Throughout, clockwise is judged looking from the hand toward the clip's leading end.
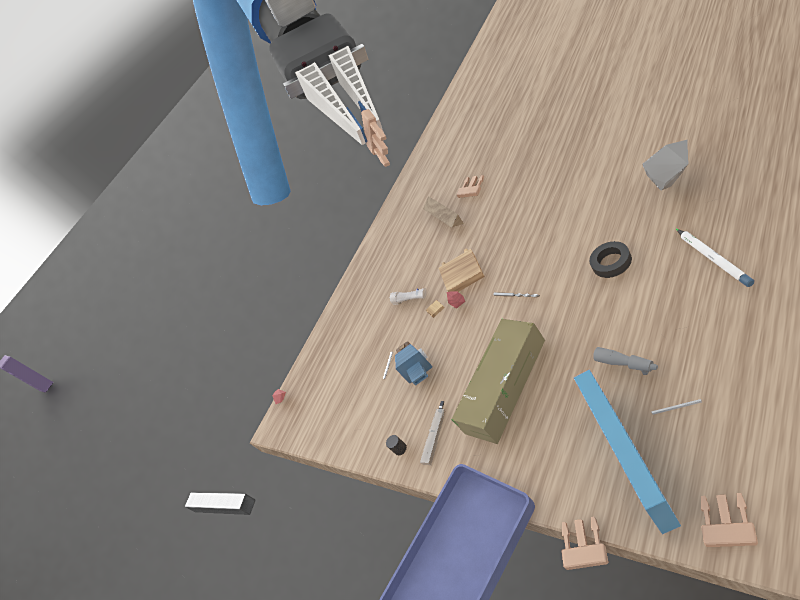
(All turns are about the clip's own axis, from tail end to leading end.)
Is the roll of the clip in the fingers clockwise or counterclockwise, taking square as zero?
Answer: counterclockwise

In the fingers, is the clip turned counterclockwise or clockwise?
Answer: counterclockwise
